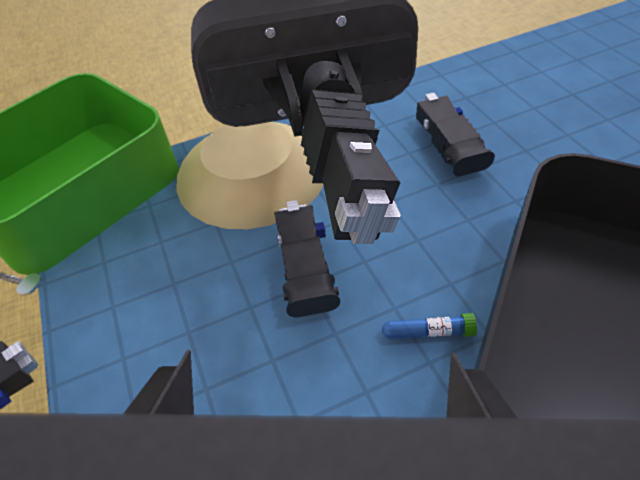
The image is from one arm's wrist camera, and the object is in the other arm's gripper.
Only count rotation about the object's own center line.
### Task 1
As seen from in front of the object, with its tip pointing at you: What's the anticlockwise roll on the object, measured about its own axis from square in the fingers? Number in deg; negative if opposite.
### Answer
-16.7

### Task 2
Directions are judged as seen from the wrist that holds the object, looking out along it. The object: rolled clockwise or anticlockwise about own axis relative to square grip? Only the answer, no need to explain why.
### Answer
Anticlockwise

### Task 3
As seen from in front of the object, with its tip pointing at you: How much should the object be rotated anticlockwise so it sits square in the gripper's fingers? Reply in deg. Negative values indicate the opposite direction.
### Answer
16.7
